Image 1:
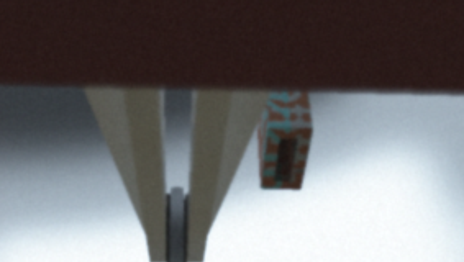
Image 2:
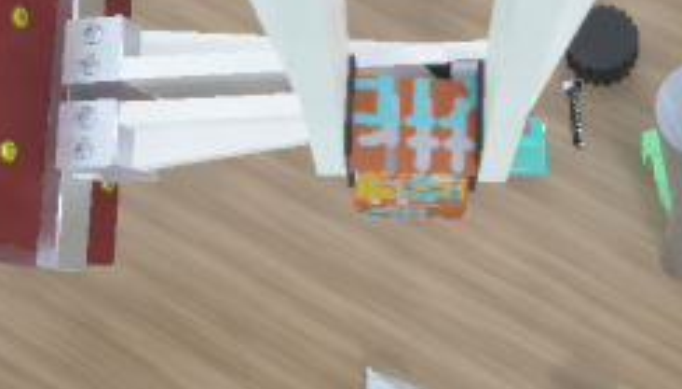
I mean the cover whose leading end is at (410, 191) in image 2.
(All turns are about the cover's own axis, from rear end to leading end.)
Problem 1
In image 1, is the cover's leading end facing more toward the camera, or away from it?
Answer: toward

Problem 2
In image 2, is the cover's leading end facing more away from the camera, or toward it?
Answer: away

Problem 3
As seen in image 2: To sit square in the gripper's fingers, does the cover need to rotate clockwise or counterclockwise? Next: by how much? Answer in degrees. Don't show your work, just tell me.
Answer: 0°
